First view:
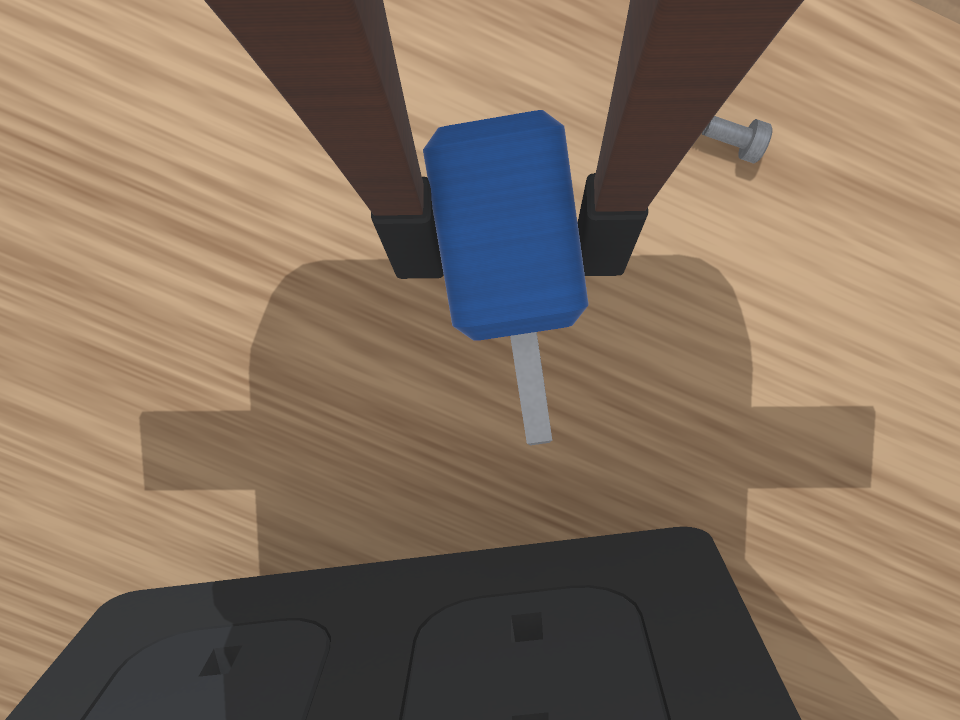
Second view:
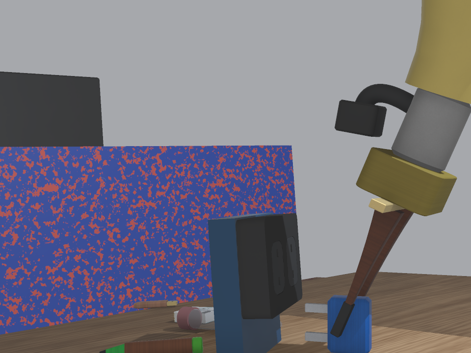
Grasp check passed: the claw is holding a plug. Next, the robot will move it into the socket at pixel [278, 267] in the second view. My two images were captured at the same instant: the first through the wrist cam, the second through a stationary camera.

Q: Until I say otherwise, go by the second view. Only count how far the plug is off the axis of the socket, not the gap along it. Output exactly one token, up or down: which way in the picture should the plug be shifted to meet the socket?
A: up

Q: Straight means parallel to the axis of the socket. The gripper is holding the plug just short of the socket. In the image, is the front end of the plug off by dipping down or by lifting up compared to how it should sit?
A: up

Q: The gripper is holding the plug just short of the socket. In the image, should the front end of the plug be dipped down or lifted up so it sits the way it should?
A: down

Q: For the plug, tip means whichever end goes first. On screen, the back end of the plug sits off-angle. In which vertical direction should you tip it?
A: Up
